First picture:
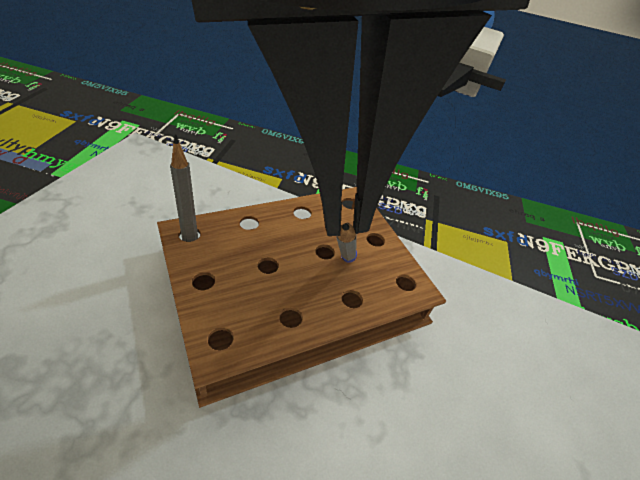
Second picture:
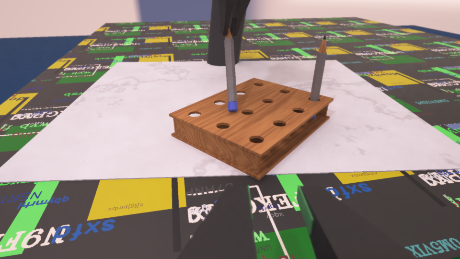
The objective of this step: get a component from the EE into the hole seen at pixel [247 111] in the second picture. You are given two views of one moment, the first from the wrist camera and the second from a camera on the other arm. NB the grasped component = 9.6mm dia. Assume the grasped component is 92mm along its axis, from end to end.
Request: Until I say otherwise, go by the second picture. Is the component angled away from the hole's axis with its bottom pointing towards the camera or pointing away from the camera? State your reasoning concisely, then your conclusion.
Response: If it were straight, the component would be seen about 65° from end-on
It's seen about 101° from end-on
Its top leans 101 - 65 = 36° away from the camera, so its bottom points towards the camera
Final answer: towards
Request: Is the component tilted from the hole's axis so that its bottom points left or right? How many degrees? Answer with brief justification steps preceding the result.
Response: Bottom at (233, 111)
50 mm back along its center line: (230, 63)
If it were straight, that would be at (233, 61)
The difference has a component of 4.4 px left
At about 1.03 px/mm, that's 4.4 / 1.03 = 4.3 mm
Its top leans asin(4.3 / 50) = 5° that way, so its bottom points right
Final answer: 5° right
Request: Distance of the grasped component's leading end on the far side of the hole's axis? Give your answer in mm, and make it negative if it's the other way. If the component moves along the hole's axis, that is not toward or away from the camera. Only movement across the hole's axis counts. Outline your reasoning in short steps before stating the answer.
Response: The second picture: bottom at (233, 111), hole at (247, 111)
The first picture: bottom at (349, 255), hole at (325, 251)
Let g be the gap along the axis, d the offset away from the second picture's camera, and s the offset to the right in the second picture
s ≈ -14.5 mm
In the second picture it looks 0.1 mm out along the axis: 0.9 g + 0.43 d + 0.01 s = 0.1
In the first picture it looks 1.2 mm out along the axis: 0.68 g - 0.69 d + 0.23 s = 1.2
Solving: g = 2.3 mm, d = -4.3 mm
Final answer: -4.3
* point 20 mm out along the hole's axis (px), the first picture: (330, 229)
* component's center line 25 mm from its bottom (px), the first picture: (348, 249)
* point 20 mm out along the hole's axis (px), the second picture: (248, 93)
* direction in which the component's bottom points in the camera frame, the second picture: [0.06, 0.99, -0.12]
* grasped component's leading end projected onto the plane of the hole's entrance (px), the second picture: (232, 113)
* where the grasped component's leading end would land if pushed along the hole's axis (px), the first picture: (348, 257)
